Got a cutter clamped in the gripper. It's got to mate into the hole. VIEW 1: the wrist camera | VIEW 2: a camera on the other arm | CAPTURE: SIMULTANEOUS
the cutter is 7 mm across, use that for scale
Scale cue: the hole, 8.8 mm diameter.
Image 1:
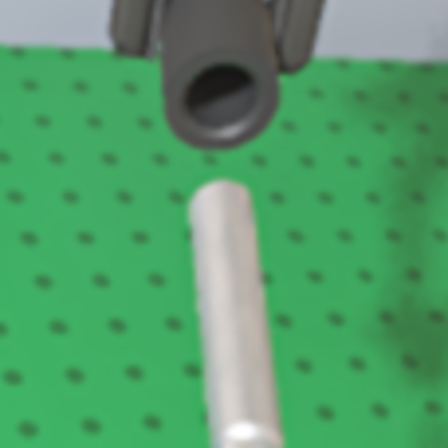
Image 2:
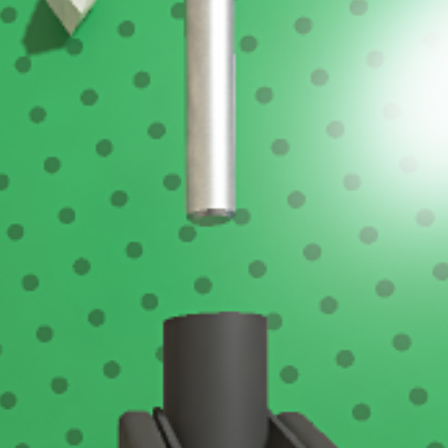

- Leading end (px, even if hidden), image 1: [220, 203]
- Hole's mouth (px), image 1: [221, 101]
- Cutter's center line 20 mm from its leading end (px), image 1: [233, 320]
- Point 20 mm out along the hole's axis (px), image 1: [234, 205]
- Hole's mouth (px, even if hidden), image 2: [214, 320]
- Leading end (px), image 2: [210, 220]
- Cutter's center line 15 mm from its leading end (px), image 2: [210, 115]
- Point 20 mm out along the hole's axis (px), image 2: [213, 176]
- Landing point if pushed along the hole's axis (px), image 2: [211, 324]
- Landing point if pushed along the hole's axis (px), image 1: [212, 127]

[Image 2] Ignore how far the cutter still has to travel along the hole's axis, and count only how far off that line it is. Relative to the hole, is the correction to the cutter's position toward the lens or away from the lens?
Toward the lens

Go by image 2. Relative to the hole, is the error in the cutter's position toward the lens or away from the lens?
Away from the lens

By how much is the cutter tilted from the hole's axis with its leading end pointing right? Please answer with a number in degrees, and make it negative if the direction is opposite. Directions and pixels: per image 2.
0.0
